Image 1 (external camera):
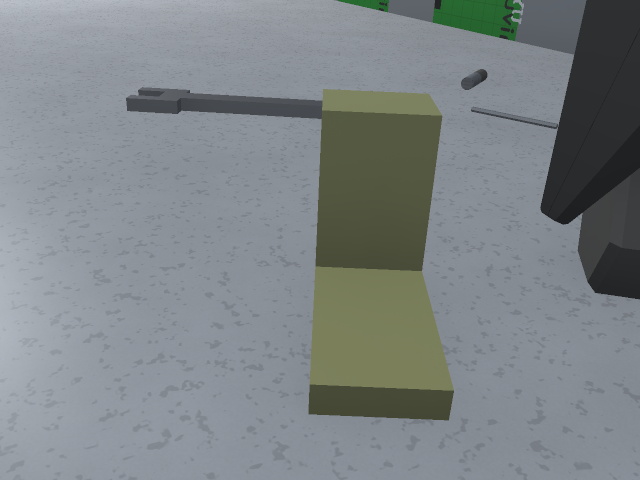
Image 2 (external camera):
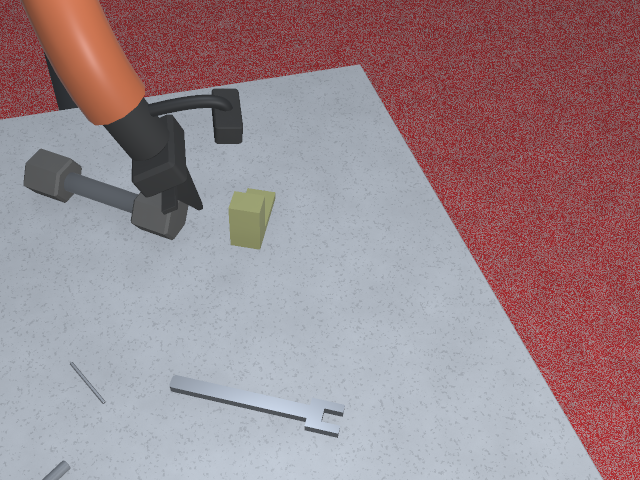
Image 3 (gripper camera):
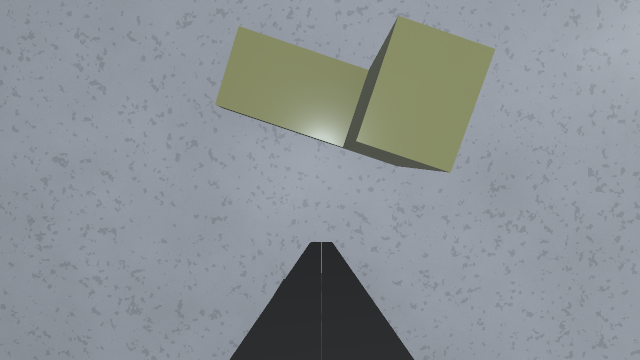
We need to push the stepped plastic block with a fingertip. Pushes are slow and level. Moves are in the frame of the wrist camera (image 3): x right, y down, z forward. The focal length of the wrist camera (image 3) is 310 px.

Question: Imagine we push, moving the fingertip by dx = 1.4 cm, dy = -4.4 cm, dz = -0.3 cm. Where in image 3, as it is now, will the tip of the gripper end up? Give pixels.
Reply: [358, 133]

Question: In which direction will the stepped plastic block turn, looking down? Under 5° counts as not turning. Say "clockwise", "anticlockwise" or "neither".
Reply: neither

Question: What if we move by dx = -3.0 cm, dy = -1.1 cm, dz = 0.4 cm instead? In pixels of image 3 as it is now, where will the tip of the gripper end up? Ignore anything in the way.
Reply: [247, 216]

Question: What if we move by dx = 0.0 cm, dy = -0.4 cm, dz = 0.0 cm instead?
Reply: [321, 236]

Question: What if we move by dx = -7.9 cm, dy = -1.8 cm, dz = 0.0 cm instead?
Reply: [122, 201]

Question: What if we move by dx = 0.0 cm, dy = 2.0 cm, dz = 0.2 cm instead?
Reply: [321, 294]
